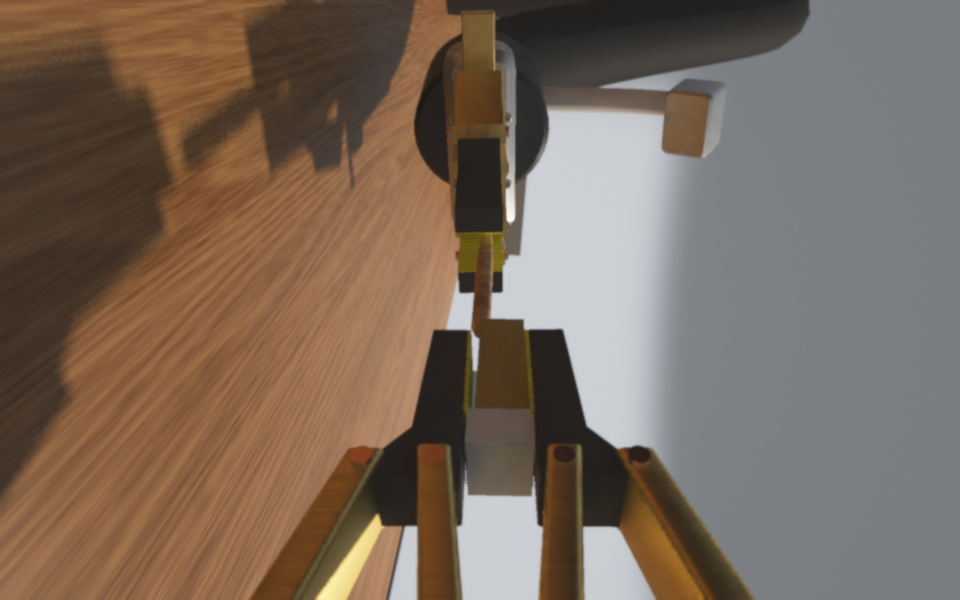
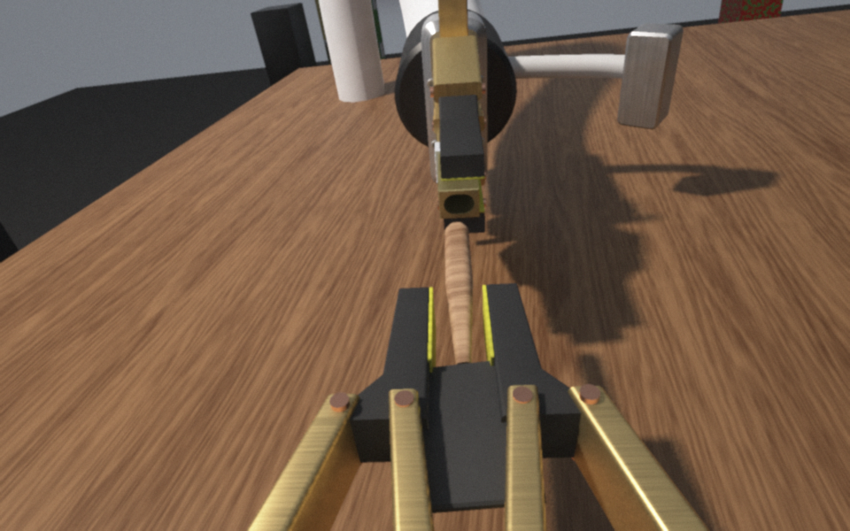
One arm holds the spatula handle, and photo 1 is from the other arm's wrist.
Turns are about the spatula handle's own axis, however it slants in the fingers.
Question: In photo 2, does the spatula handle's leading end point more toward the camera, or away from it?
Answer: away
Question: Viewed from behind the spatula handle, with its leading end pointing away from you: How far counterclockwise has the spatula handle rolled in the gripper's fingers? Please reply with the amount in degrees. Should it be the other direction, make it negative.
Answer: 6.1
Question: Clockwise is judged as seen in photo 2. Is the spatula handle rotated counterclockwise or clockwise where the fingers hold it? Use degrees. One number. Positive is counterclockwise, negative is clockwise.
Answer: 6.1
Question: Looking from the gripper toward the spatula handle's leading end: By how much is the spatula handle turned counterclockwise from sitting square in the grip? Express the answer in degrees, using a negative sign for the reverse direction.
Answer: 6.1
